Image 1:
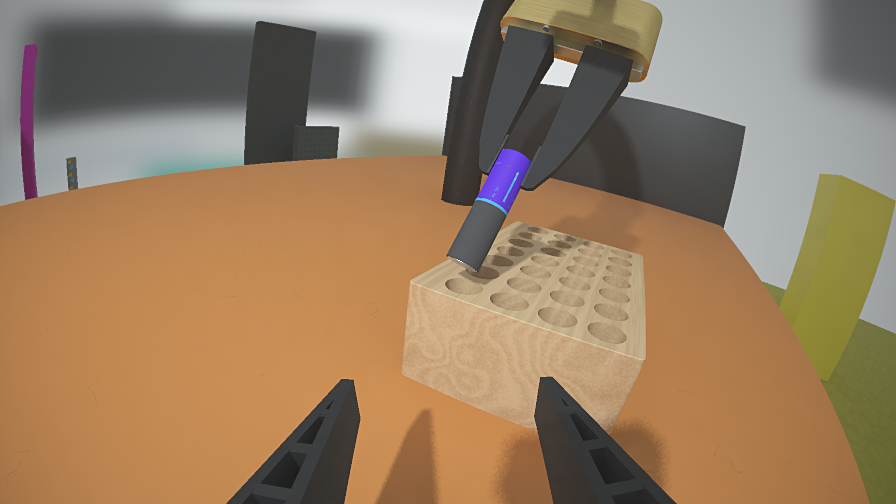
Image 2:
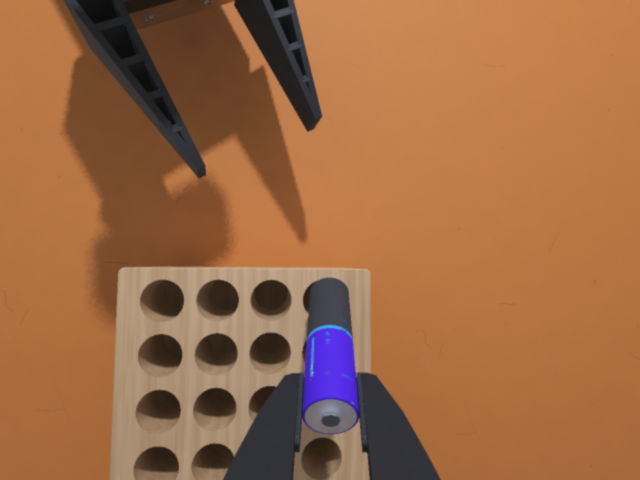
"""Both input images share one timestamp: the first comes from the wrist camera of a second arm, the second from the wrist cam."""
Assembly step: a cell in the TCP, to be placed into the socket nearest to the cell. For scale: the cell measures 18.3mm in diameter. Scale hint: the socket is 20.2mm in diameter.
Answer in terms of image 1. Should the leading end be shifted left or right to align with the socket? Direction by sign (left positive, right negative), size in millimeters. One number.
-2.8
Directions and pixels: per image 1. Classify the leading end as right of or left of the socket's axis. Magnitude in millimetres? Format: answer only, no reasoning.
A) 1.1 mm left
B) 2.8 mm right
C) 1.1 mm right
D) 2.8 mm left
D
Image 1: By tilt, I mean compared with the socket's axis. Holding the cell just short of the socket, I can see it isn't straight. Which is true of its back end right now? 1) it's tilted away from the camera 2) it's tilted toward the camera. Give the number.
1
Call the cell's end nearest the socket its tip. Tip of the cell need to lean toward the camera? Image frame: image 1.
No
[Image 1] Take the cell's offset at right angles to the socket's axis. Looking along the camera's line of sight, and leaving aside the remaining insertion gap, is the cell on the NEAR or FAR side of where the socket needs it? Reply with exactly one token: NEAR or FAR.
NEAR
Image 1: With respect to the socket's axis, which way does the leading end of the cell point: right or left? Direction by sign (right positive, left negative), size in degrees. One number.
-19
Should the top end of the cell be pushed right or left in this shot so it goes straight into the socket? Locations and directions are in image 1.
Left.
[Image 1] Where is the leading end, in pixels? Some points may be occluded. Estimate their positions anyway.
(461, 264)
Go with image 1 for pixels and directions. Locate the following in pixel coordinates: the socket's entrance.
(463, 286)
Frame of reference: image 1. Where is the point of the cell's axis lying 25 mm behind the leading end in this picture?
(484, 221)
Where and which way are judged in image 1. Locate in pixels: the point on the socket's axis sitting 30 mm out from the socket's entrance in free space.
(472, 231)
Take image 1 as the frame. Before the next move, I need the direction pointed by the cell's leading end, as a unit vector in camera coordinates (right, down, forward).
[-0.47, 0.88, -0.13]
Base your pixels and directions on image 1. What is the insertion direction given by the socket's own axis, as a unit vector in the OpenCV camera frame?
[-0.13, 0.93, 0.33]
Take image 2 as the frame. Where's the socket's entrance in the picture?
(322, 299)
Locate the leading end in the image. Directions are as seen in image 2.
(329, 293)
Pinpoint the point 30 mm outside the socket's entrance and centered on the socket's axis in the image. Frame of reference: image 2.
(332, 306)
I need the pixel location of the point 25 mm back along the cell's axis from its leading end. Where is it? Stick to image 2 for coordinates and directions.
(329, 329)
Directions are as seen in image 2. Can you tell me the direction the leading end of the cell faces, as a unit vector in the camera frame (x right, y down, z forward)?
[0.02, -0.48, 0.88]
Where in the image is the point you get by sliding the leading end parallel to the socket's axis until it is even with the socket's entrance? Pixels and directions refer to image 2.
(325, 290)
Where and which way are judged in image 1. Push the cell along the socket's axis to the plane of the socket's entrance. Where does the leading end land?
(458, 288)
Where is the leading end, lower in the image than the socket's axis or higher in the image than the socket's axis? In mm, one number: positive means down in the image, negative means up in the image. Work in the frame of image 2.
-4.5
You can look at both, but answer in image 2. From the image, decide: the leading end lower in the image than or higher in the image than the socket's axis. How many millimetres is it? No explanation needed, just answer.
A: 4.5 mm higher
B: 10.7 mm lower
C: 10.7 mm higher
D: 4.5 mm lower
A
